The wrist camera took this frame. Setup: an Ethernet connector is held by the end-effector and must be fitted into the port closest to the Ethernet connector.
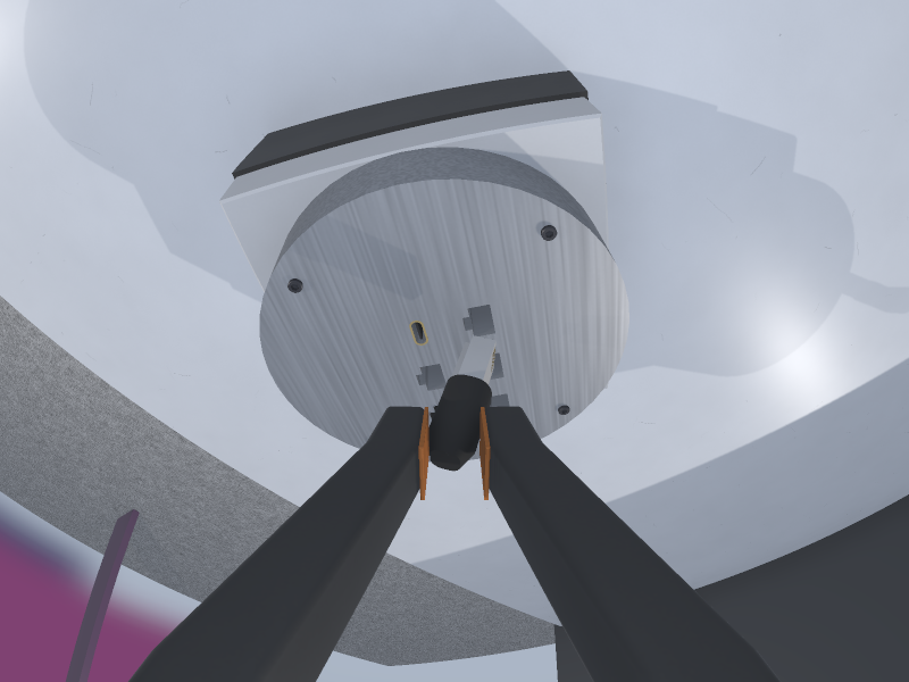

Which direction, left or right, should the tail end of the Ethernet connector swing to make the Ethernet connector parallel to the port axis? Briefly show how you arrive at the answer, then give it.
Tip at [483, 351]
30 mm back along its center line: [453, 436]
If it were straight, that would be at [495, 435]
The difference has a component of 42.2 px left
At about 4.07 px/mm, that's 42.2 / 4.07 = 10.4 mm
Its tail end leans asin(10.4 / 30) = 20° that way, so its tip points right
Final answer: Right
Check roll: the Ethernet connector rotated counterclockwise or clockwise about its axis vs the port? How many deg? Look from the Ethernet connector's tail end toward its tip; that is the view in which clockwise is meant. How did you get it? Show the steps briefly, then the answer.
Across its tip, its midline runs from [469, 348] to [498, 354]
Matched to the port, that would run from [469, 350] to [498, 352]
So it's rolled about 12° clockwise
Final answer: Clockwise, 12°
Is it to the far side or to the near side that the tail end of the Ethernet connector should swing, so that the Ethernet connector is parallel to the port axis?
Near side
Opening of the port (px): [481, 321]
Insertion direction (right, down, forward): [-0.05, -0.67, 0.74]
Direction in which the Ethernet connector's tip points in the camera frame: [0.29, -0.69, 0.66]
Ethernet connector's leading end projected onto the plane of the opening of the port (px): [479, 320]
